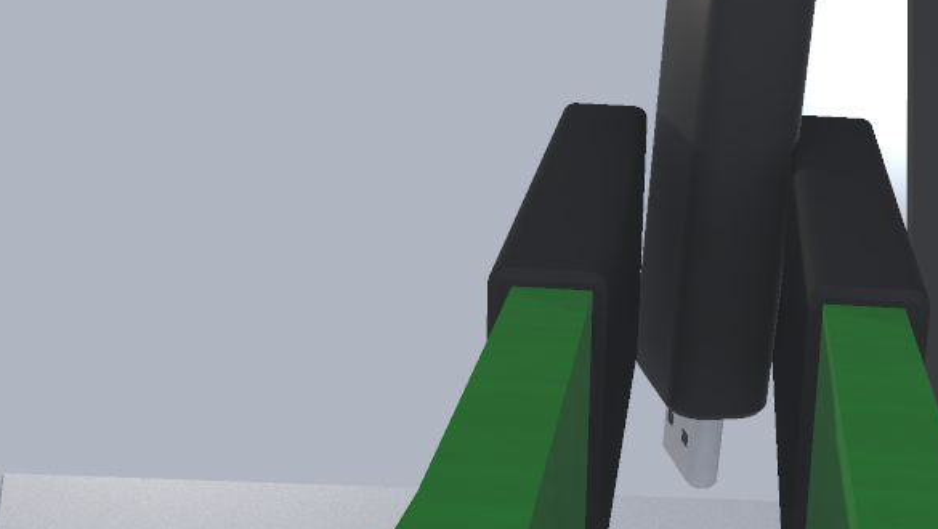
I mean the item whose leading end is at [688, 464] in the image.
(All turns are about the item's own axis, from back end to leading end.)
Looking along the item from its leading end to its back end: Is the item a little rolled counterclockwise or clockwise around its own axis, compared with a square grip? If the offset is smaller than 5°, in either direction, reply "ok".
clockwise
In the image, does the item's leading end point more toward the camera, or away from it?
away
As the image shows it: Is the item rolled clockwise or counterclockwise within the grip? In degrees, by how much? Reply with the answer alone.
counterclockwise, 20°
